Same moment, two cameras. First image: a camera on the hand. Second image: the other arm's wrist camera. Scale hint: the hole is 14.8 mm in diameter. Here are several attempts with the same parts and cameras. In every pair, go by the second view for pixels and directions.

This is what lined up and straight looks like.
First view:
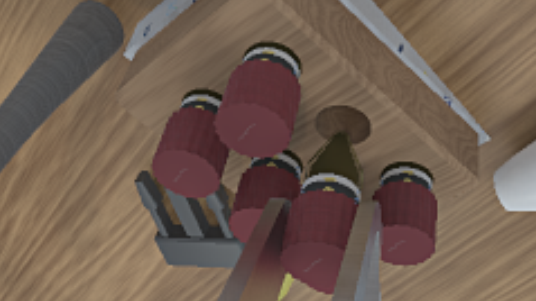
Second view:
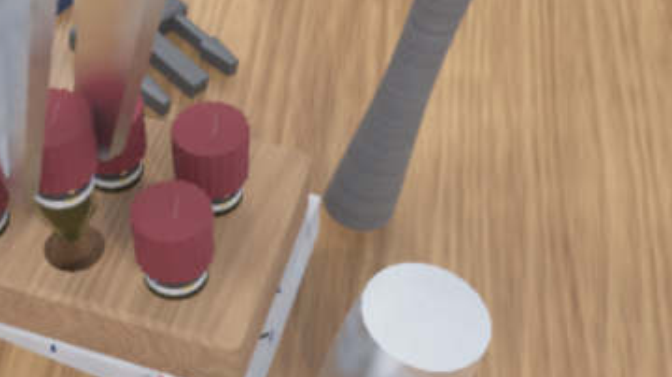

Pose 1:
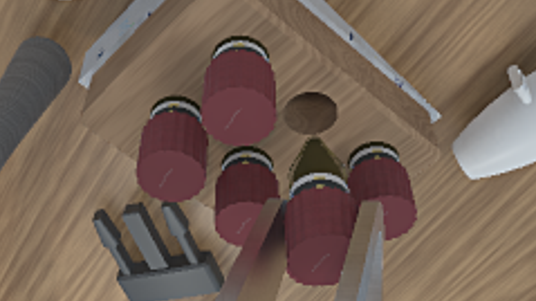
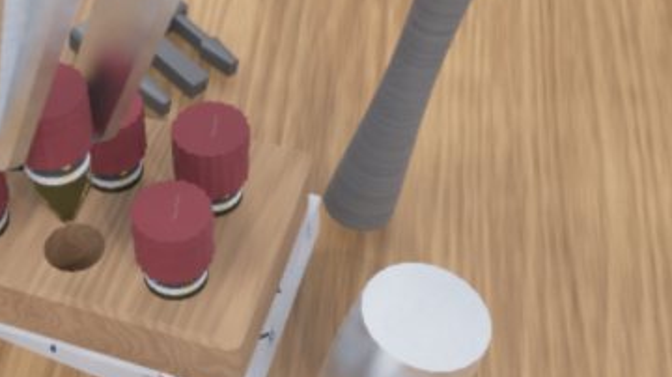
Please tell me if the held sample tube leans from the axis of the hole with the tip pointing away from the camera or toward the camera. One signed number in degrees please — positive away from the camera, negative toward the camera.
0
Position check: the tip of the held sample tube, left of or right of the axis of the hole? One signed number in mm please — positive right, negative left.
0
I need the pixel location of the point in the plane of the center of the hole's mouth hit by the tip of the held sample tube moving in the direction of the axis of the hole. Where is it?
(73, 247)

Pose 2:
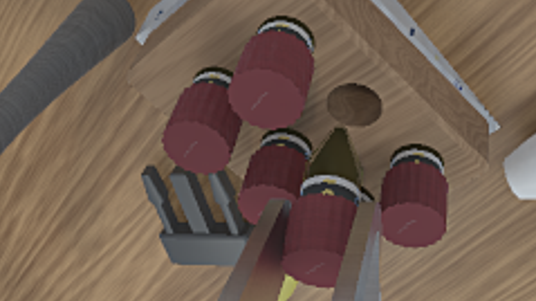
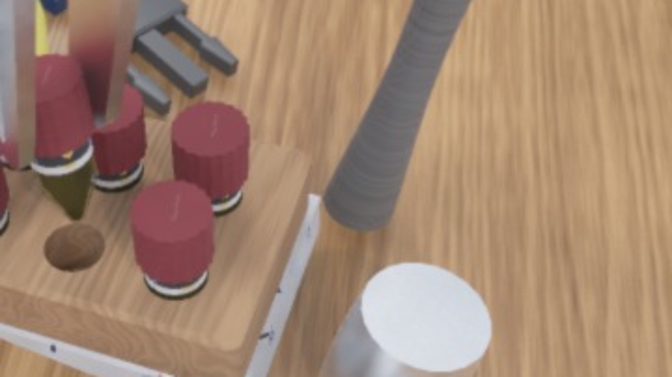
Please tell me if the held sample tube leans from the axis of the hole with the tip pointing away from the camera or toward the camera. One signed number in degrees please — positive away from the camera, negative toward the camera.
-8
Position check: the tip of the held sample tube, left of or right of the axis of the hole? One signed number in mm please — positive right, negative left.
2
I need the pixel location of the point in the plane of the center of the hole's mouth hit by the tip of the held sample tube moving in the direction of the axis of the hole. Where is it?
(81, 238)

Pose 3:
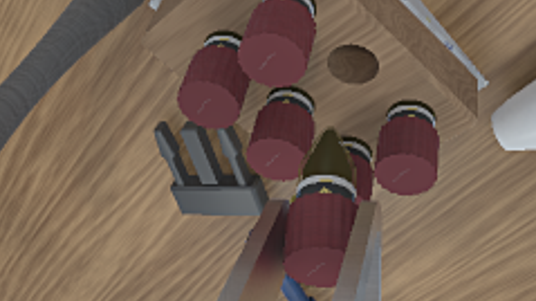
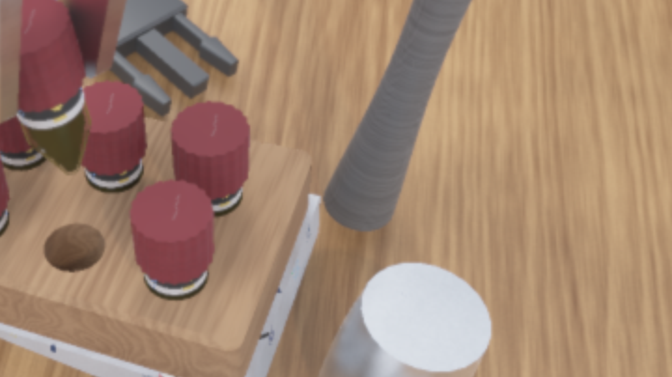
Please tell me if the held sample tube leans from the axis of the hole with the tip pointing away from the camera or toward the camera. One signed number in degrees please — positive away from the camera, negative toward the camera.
-2
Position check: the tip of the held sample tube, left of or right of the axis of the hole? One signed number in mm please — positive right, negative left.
3
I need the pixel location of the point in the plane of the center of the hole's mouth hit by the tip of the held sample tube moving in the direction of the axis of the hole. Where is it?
(85, 247)
